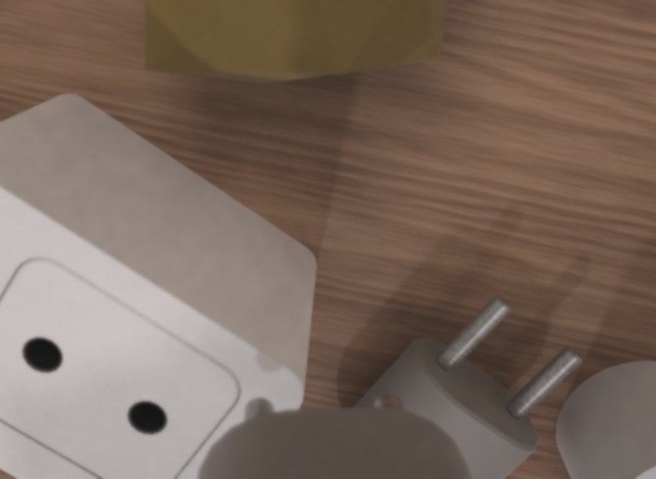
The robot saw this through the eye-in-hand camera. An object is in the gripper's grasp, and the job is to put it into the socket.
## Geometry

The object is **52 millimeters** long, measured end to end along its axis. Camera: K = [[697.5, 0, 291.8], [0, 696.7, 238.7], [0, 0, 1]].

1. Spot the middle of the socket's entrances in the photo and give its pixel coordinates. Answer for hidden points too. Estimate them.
(95, 387)
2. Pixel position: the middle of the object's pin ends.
(323, 406)
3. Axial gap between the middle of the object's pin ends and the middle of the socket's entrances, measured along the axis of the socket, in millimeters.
3.5 mm
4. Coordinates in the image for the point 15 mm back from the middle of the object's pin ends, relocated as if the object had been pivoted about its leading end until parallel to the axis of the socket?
(320, 475)
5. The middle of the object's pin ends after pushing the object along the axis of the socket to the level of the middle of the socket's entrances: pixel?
(324, 393)
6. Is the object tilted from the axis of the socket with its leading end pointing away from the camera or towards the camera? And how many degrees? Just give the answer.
Away, 4°
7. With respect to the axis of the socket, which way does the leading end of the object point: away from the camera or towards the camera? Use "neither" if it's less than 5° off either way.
neither
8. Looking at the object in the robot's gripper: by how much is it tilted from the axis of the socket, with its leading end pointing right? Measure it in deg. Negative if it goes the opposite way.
-4
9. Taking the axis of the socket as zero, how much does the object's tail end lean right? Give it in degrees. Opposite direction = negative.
+4
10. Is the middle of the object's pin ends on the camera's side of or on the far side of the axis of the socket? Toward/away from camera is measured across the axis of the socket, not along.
Camera's side
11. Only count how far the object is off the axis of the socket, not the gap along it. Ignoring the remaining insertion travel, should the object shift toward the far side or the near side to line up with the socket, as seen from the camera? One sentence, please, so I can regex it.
It should shift toward the far side.
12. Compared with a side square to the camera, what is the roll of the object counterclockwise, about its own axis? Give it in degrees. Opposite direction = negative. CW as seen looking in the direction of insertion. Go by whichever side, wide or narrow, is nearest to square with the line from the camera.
-4
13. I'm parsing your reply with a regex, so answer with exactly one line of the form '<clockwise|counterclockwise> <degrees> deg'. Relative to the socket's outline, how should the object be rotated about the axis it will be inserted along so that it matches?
clockwise 36 deg
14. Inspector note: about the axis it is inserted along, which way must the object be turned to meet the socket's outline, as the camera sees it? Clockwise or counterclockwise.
clockwise
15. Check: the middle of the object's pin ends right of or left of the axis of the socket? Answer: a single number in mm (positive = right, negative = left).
+33.9
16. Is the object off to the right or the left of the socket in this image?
The right
